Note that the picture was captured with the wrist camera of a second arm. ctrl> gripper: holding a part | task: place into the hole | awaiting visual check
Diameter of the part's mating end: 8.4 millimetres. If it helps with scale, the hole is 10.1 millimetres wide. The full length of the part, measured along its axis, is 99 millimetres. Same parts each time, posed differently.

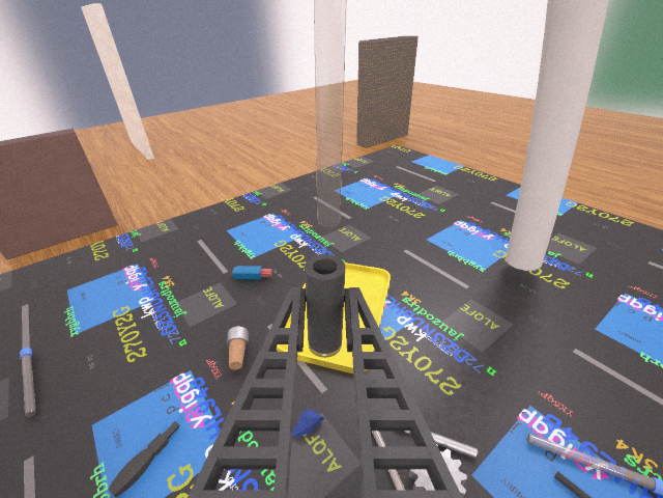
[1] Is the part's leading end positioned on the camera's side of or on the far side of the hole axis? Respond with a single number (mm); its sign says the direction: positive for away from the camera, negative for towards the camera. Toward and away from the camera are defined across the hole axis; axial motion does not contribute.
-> 0.2
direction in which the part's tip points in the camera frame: [0.00, 0.81, 0.59]

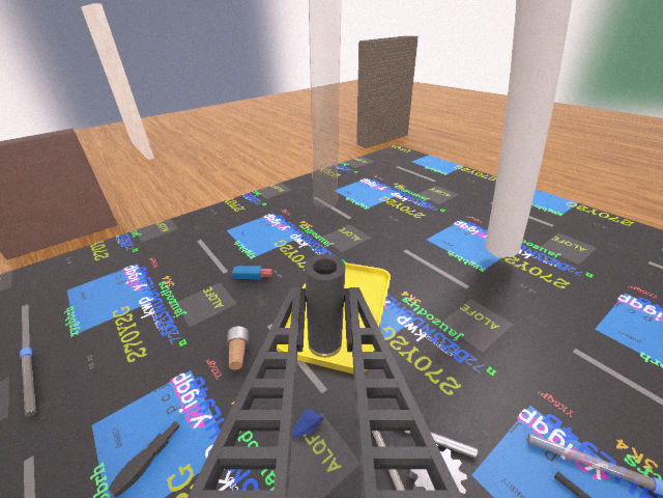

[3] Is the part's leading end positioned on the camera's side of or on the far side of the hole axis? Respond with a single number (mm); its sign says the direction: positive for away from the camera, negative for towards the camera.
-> 0.0
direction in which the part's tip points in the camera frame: [0.00, 0.81, 0.59]

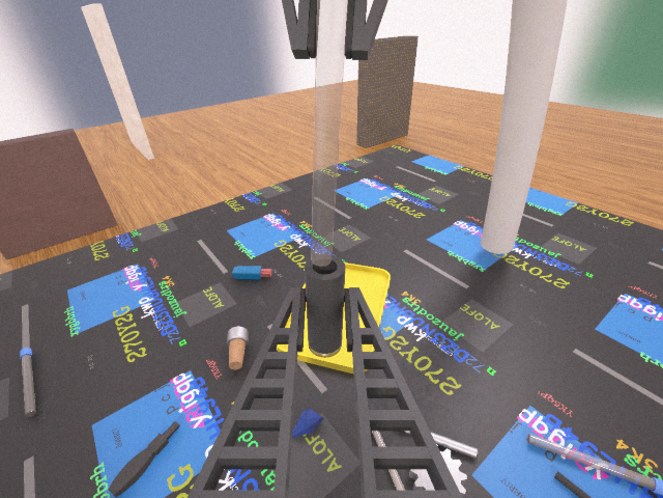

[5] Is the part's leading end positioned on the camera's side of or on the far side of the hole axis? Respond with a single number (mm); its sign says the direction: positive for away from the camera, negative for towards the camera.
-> 0.3
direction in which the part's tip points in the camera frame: [-0.04, 0.85, 0.52]

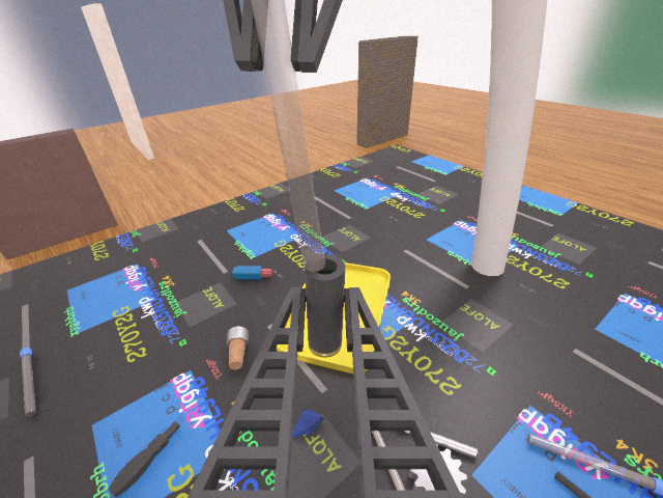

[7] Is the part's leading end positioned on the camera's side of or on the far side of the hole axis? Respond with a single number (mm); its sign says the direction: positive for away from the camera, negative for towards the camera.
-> -0.3
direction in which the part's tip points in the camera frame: [0.12, 0.81, 0.57]
